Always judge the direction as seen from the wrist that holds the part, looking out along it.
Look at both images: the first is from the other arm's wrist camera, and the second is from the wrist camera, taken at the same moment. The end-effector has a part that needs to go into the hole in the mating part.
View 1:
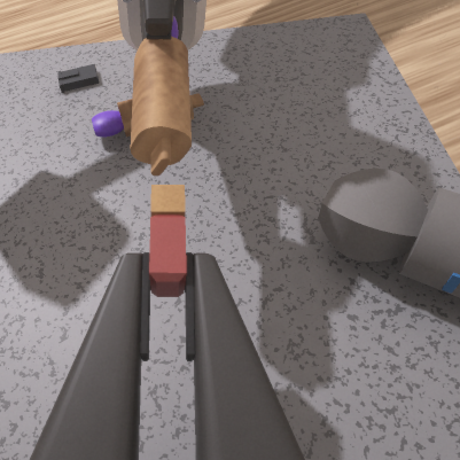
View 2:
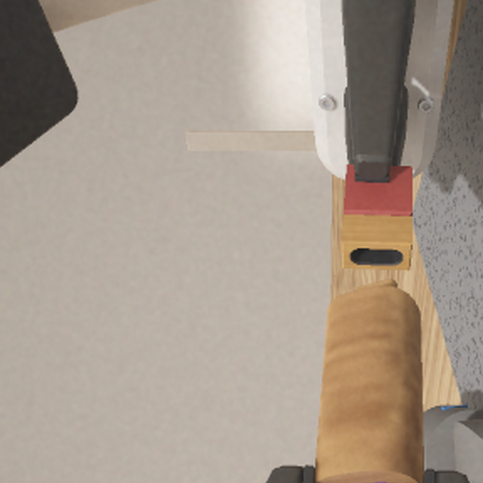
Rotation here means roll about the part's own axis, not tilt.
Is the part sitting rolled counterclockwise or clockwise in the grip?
counterclockwise
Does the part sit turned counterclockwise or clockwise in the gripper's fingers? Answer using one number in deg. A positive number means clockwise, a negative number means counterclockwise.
-25
